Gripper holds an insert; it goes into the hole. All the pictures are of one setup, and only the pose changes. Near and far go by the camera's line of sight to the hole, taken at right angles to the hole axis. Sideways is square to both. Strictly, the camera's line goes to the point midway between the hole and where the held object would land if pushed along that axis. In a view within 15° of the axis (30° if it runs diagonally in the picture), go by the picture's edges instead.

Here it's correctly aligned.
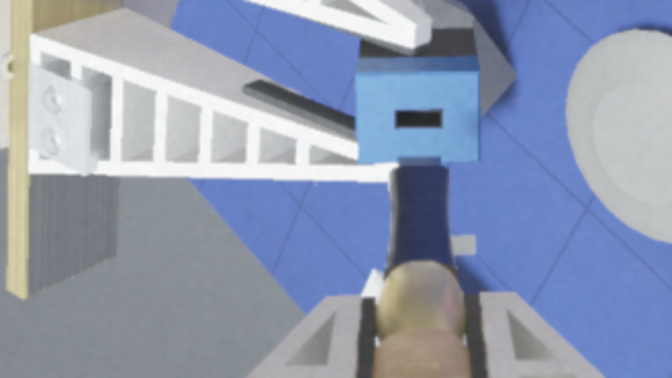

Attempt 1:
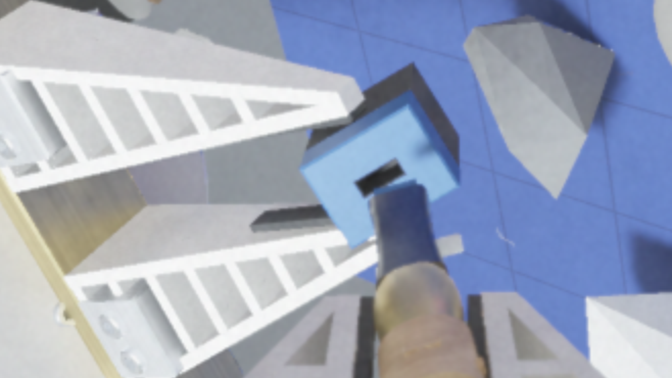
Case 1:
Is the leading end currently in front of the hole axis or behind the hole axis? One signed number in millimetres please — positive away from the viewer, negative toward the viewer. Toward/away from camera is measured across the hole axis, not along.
-2.1
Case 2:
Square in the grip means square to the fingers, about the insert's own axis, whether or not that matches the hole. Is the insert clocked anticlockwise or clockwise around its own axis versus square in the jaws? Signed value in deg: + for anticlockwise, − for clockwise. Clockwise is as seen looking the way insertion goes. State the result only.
14
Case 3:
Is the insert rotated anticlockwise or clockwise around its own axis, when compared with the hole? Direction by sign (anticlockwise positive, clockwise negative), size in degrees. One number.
-17
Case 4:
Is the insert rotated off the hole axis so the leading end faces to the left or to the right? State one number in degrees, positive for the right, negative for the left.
-5
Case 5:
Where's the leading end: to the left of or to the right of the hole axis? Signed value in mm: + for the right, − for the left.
2.5
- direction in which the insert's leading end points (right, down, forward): [-0.10, -0.09, 0.99]

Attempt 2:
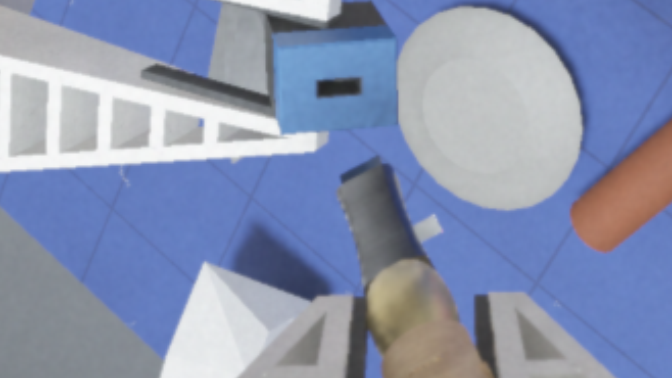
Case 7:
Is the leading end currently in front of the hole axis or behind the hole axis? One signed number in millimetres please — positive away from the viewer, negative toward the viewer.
2.4
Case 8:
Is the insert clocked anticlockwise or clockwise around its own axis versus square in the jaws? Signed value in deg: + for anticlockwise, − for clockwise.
25
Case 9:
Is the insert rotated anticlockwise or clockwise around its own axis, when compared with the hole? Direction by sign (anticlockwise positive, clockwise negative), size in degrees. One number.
25
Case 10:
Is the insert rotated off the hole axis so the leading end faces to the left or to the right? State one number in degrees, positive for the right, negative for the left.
2
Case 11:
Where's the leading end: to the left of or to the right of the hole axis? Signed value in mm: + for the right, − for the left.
-2.0
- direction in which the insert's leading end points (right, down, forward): [-0.20, -0.16, 0.97]

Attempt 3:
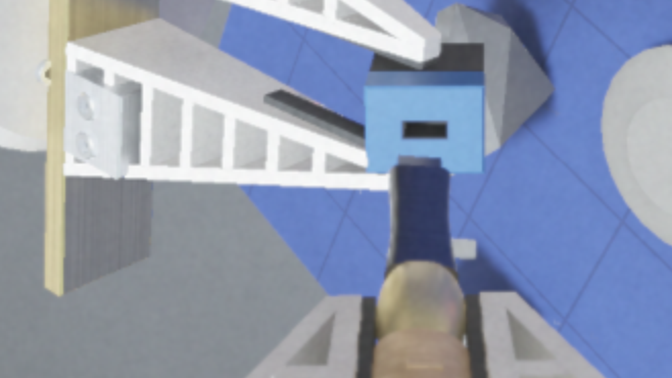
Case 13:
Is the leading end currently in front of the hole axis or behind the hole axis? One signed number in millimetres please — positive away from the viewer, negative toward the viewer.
-4.2
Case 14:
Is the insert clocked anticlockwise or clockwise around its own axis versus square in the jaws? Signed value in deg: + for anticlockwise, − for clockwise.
-5
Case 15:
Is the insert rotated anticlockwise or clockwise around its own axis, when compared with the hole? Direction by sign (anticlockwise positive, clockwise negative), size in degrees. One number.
-5
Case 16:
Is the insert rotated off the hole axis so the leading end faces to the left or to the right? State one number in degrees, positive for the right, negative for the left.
-3
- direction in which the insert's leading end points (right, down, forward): [-0.03, -0.19, 0.98]

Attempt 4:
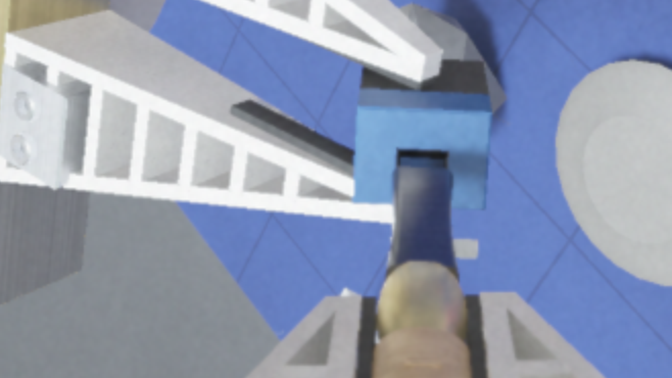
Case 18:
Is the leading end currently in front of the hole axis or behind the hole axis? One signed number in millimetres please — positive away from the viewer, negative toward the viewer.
0.0
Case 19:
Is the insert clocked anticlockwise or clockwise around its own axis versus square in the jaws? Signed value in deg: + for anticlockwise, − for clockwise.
-4
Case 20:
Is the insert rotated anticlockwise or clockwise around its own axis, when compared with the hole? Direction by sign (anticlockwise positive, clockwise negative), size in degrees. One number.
0
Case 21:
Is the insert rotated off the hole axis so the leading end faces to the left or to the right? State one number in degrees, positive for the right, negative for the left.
0
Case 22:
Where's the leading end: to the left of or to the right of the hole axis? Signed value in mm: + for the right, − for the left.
0.0
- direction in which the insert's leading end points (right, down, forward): [-0.03, -0.18, 0.98]

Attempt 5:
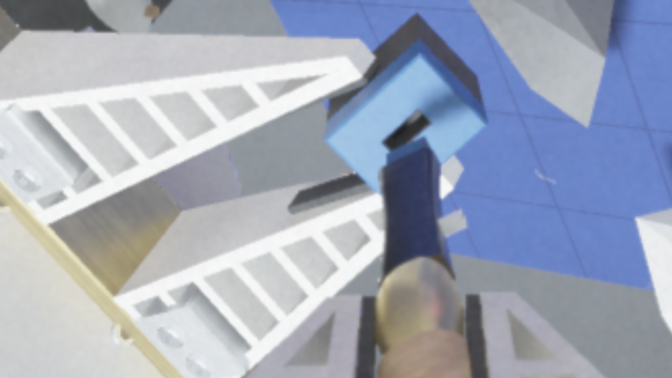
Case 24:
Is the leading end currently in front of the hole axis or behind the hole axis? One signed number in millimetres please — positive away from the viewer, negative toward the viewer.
-0.1
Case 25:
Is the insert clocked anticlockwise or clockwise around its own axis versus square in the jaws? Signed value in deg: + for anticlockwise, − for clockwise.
25
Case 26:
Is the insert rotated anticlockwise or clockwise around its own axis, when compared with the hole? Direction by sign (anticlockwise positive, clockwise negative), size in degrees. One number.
-17
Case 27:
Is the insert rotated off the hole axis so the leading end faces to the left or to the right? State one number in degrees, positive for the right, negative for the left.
0
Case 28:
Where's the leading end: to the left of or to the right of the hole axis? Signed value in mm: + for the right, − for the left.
0.1
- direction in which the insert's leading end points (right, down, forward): [-0.06, -0.23, 0.97]

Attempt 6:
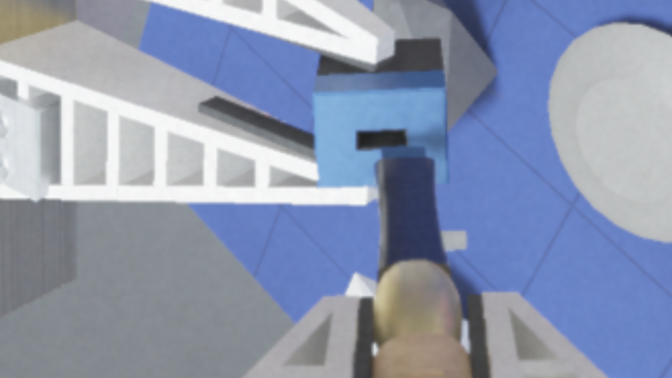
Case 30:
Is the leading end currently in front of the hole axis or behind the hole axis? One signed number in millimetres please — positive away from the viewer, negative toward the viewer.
-0.2
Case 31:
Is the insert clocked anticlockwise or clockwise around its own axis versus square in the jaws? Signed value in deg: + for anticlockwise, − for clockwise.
0
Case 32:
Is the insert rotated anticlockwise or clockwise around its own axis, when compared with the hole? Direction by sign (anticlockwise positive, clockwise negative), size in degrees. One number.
-1
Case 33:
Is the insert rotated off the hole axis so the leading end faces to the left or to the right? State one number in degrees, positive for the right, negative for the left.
-2
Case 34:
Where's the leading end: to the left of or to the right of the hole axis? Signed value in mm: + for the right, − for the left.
2.9
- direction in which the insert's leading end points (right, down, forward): [-0.08, -0.22, 0.97]

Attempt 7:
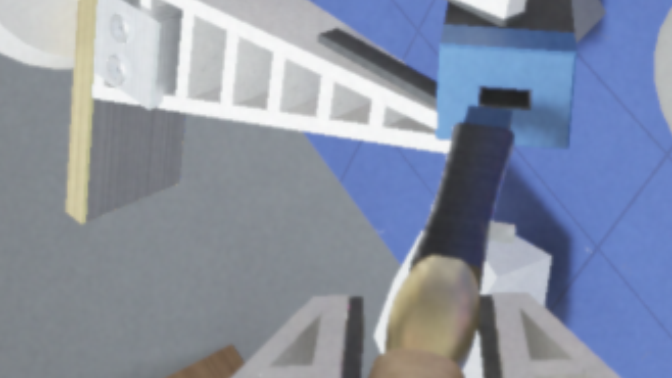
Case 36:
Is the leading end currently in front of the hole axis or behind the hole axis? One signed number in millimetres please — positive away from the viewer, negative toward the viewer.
0.9
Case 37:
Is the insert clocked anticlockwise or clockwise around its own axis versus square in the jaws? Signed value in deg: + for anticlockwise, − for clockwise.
-3
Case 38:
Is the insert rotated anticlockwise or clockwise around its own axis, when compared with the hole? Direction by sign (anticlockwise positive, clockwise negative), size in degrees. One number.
-1
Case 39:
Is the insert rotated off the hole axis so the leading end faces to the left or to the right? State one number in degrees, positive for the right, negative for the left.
6
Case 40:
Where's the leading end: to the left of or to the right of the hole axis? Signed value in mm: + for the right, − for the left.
-1.9
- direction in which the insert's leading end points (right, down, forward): [0.16, -0.36, 0.92]
